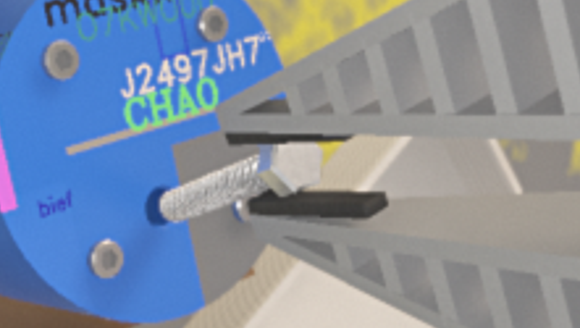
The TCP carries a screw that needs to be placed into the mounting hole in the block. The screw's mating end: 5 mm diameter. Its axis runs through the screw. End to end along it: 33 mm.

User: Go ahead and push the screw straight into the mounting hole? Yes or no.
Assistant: No. Swing the screw's tail end 13 deg toward the bottom of the picture and 7 deg further from the camera, pivoting on its tip. Then slide it straight in.

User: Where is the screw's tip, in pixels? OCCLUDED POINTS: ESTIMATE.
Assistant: [173, 207]

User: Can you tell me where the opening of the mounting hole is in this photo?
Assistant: [162, 207]

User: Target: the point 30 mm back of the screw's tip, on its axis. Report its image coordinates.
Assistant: [285, 163]

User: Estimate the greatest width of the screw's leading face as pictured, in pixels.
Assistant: 32 px

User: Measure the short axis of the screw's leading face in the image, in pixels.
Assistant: 27 px

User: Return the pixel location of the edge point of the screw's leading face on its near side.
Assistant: [159, 206]

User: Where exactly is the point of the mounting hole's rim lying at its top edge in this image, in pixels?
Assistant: [164, 188]

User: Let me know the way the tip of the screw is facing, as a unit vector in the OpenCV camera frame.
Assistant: [-0.56, 0.20, 0.80]

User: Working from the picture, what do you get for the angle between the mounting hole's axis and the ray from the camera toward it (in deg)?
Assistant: 36 deg

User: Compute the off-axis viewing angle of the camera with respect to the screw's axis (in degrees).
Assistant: 31 deg

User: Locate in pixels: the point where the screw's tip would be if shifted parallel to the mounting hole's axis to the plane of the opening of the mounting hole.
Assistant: [164, 206]
